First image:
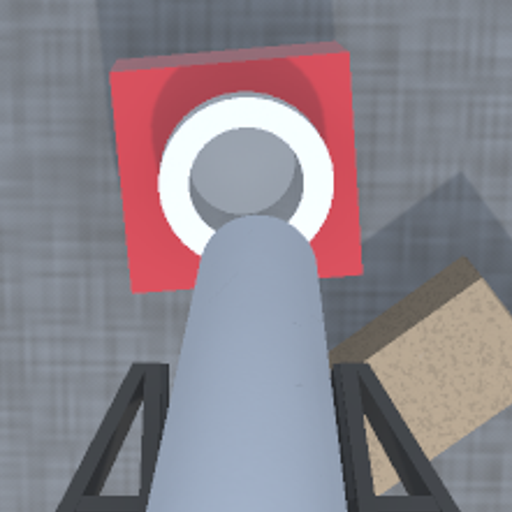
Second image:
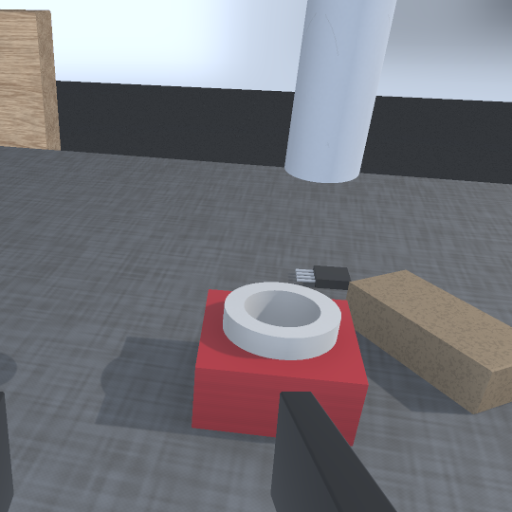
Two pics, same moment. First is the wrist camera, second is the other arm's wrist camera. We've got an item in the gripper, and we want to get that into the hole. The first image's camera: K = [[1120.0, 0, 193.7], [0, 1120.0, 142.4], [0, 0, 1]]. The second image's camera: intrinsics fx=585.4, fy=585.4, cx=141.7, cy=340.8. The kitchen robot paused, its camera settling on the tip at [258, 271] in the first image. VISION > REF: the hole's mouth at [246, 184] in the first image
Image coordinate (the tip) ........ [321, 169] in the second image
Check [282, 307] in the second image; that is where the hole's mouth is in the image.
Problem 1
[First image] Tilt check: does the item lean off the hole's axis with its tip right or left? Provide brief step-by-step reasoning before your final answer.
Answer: Tip at [258, 271]
50 mm back along its center line: [252, 390]
If it were straight, that would be at [279, 388]
The difference has a component of 27.1 px left
At about 7.74 px/mm, that's 27.1 / 7.74 = 3.5 mm
Its rear end leans asin(3.5 / 50) = 4° that way, so its tip points right
=> Right
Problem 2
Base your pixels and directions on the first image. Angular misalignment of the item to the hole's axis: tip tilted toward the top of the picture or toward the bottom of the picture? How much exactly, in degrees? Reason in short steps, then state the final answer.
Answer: Tip at [258, 271]
50 mm back along its center line: [252, 390]
If it were straight, that would be at [279, 388]
The difference has a component of 2.5 px toward the bottom of the picture
At about 7.28 px/mm, that's 2.5 / 7.28 = 0.3 mm
Its rear end leans asin(0.3 / 50) = 0° that way
=> 0°
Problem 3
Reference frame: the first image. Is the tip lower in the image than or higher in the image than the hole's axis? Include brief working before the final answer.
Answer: Tip at [258, 271], hole at [246, 184]
Gap along the axis ≈ 45.2 mm
Pushed straight in, it lands at [246, 207]
Its miss has a component of 23.4 px toward the bottom of the picture
Scale that way ≈ 4.59 px/mm
Offset = 23.4 / 4.59 = 5.1 mm
=> Lower
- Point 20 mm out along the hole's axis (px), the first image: [251, 207]
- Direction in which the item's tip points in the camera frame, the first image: [0.07, -0.20, 0.98]
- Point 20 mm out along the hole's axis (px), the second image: [290, 250]
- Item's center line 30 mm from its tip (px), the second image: [342, 52]
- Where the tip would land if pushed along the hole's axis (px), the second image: [298, 309]
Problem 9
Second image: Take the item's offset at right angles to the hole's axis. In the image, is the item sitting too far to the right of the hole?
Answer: Yes
